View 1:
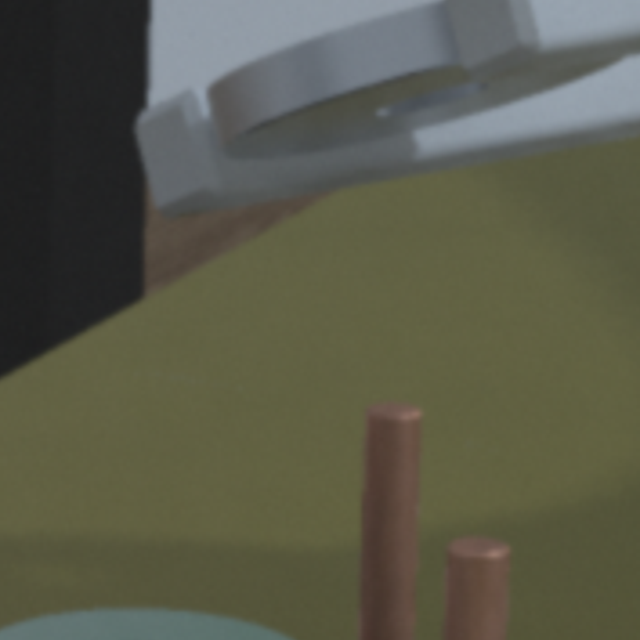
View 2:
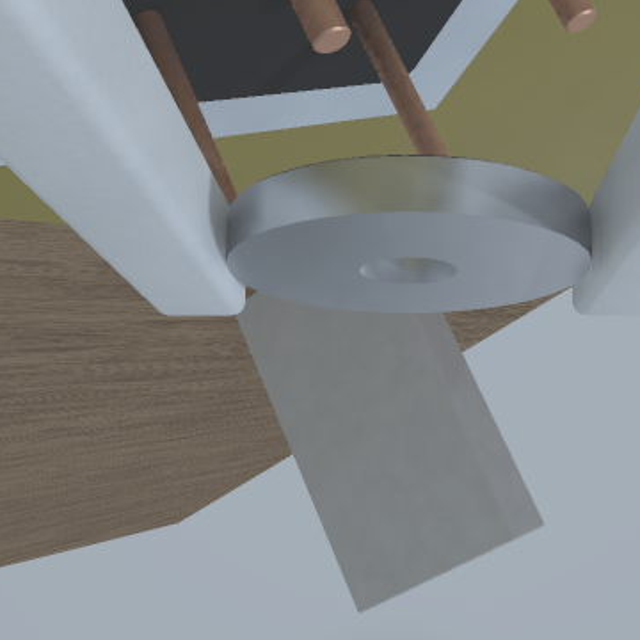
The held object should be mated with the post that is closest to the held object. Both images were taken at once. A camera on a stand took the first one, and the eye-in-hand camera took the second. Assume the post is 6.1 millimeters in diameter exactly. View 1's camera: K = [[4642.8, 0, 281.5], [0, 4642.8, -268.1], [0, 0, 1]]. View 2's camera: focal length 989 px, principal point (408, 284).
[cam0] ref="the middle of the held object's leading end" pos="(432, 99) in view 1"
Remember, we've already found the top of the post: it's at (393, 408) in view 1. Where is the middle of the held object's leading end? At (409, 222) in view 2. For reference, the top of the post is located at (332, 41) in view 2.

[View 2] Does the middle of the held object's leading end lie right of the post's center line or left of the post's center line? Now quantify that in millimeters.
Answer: left, 1.4 mm
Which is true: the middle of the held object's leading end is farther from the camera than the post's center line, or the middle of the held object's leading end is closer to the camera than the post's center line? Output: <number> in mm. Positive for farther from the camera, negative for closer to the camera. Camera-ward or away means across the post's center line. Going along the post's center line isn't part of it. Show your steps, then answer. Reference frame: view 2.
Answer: View 2: leading end at (409, 222), post at (332, 41)
View 1: leading end at (432, 99), post at (393, 408)
Let g be the gap along the axis, d the offset away from view 2's camera, and s the offset to the right in view 2
s ≈ -1.4 mm
In view 2 it looks 24.9 mm out along the axis: 0.86 g + 0.5 d = 24.9
In view 1 it looks 32.8 mm out along the axis: 0.97 g - 0.18 d - 0.17 s = 32.8
Solving: g = 32.5 mm, d = -6.0 mm
=> -6.0
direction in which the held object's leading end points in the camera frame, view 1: [0.25, 0.95, -0.21]
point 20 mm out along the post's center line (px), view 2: (388, 155)
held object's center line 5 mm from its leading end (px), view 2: (409, 258)
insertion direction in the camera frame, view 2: [-0.41, -0.87, 0.28]
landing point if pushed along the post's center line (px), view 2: (314, 25)
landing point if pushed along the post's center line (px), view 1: (422, 396)
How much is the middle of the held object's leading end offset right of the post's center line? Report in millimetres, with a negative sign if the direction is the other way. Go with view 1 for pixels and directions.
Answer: 3.1
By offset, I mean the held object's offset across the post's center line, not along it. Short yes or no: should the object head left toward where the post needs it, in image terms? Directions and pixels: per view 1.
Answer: Yes
